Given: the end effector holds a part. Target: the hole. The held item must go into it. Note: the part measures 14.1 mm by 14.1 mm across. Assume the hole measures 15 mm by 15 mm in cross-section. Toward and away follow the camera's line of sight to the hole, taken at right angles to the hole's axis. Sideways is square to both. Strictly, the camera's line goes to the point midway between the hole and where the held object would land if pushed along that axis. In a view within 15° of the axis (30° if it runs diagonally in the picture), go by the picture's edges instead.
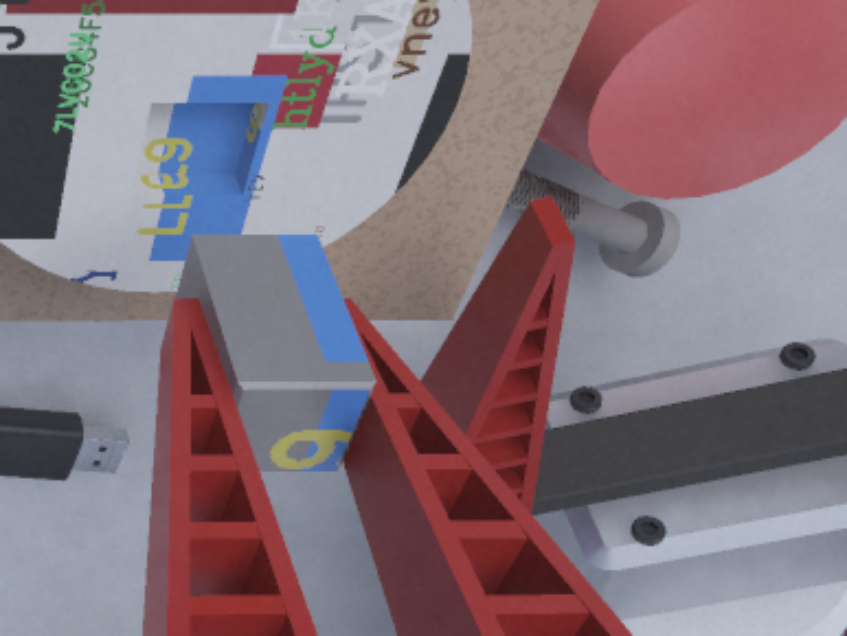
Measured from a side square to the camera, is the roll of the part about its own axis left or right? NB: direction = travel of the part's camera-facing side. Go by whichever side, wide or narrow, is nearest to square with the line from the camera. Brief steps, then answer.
Across its tip, its midline runs from (183, 277) to (294, 277)
Square to the camera, that would run from (184, 294) to (295, 259)
So it's rolled about 25° right
Answer: Right
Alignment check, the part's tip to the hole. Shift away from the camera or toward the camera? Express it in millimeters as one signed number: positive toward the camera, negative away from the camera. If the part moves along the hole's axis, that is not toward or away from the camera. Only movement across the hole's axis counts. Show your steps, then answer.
Tip at (239, 277), hole at (198, 150)
Gap along the axis ≈ 25.8 mm
Pushed straight in, it lands at (194, 143)
Its miss has a component of 8.3 px toward the camera
Scale that way ≈ 5.91 px/mm
Offset = 8.3 / 5.91 = 1.4 mm
Answer: -1.4
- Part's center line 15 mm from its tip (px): (270, 369)
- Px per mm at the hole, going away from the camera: 5.9
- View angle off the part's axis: 45°
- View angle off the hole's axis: 40°
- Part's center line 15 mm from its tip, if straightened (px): (270, 369)
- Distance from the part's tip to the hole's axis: 1.4 mm
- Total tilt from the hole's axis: 0°
